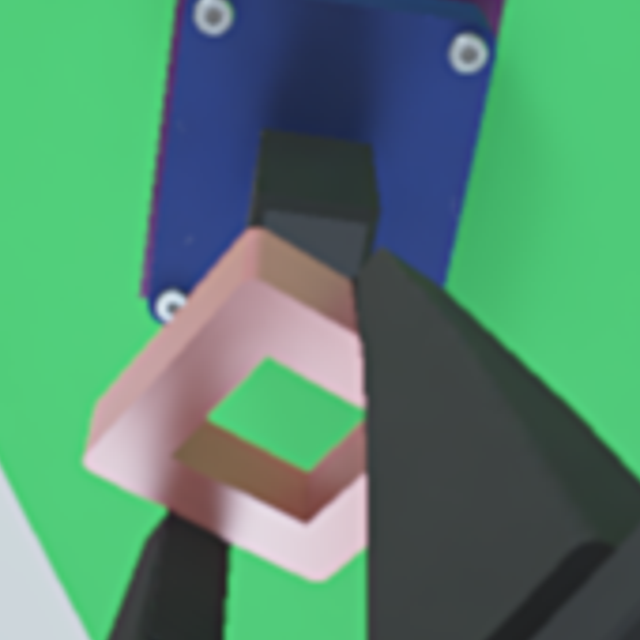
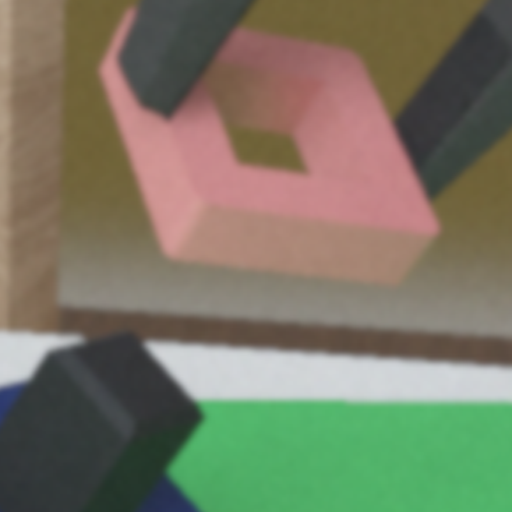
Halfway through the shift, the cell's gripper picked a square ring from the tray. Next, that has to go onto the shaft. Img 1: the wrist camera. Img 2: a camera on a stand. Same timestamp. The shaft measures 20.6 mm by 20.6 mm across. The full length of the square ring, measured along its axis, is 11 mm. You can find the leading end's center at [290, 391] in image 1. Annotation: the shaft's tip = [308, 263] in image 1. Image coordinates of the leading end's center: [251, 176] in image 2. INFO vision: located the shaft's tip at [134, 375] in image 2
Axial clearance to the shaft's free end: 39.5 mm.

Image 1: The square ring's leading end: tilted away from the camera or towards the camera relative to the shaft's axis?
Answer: Towards

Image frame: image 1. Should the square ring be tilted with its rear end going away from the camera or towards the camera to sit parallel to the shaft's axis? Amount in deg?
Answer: 9° towards

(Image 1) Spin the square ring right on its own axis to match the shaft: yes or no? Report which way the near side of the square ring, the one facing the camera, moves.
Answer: No

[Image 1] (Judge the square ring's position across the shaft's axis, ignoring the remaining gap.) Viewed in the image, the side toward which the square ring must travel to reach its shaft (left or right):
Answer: Right

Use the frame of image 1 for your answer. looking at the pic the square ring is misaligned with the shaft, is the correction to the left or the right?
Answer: to the right

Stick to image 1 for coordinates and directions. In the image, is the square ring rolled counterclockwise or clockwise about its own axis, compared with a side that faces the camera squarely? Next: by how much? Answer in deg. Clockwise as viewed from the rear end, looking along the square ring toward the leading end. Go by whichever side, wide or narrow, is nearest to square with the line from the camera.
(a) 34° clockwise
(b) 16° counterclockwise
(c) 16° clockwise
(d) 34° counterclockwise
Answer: a
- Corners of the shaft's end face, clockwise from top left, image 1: [265, 210], [367, 224], [350, 313], [251, 300]
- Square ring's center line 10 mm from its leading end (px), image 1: [288, 441]
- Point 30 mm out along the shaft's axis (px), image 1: [309, 356]
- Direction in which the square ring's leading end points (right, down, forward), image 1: [0.03, -0.48, 0.88]
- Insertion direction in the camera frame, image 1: [0.01, -0.33, 0.94]
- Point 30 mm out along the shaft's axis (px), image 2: [230, 235]
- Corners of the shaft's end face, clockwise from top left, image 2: [68, 347], [133, 331], [198, 402], [135, 421]
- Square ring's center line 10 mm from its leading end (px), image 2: [280, 125]
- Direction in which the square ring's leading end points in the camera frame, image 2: [-0.40, 0.59, 0.70]
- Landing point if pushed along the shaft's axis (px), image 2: [123, 363]
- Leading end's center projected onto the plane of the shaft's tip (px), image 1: [292, 261]
